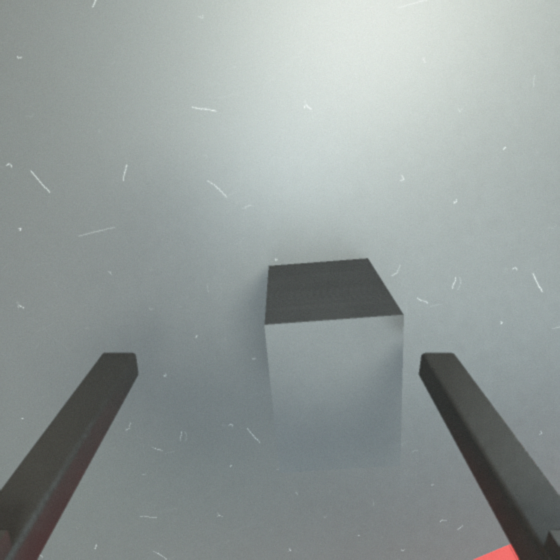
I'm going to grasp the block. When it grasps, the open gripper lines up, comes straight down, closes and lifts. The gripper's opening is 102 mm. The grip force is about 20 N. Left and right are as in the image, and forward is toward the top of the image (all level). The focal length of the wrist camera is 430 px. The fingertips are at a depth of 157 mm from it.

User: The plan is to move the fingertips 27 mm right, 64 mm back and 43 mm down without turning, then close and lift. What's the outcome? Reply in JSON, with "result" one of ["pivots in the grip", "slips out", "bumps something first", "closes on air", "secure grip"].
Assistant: {"result": "secure grip"}
